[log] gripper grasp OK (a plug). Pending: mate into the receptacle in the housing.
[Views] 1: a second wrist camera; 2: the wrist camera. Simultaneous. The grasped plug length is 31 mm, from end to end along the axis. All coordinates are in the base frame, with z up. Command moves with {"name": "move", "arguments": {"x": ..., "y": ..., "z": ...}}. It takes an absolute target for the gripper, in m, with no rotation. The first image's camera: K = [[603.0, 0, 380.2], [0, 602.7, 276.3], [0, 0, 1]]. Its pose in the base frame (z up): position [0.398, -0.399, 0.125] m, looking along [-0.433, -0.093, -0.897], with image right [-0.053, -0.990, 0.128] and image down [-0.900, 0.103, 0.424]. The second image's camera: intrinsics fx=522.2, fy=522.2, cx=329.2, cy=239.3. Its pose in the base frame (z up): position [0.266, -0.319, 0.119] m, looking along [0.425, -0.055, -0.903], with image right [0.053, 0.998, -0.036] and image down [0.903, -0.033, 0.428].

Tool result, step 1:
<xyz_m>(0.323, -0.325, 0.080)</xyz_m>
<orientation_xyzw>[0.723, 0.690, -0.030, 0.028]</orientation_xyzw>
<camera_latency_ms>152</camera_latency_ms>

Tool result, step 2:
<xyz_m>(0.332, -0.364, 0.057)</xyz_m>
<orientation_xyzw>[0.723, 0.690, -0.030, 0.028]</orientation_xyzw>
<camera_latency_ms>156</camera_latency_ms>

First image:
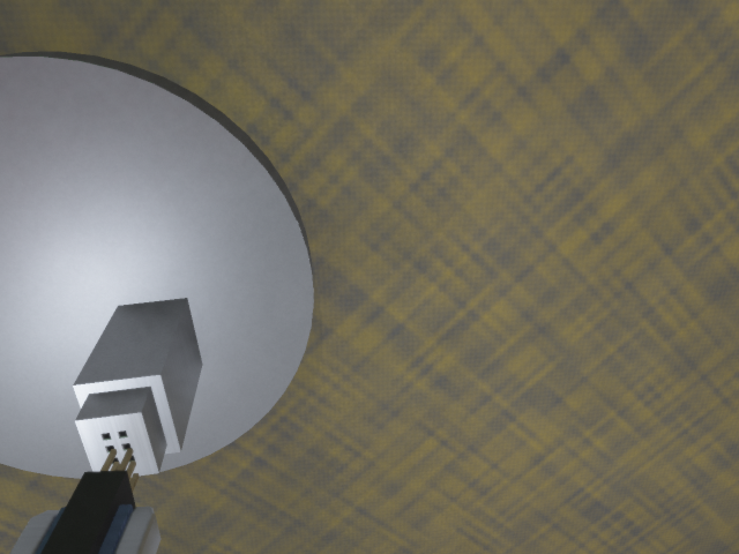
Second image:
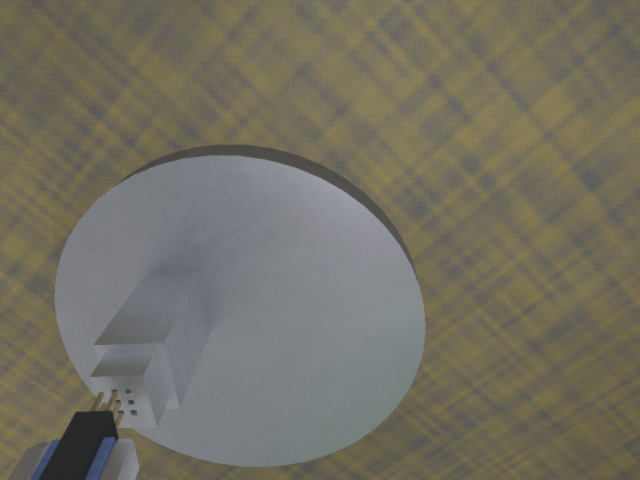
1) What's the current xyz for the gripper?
(0.332, -0.364, 0.057)
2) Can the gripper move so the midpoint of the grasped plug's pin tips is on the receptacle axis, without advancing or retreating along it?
{"name": "move", "arguments": {"x": 0.334, "y": -0.363, "z": 0.057}}
